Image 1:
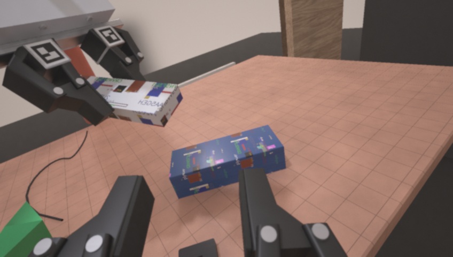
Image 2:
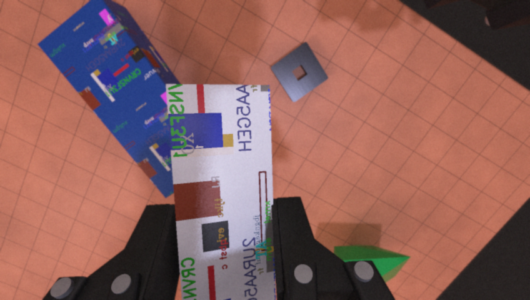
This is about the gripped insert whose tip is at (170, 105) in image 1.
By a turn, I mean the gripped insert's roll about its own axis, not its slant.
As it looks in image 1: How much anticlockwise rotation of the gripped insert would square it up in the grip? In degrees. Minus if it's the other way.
-16
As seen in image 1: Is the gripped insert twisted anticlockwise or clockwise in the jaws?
Anticlockwise
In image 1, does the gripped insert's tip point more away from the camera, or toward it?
Toward
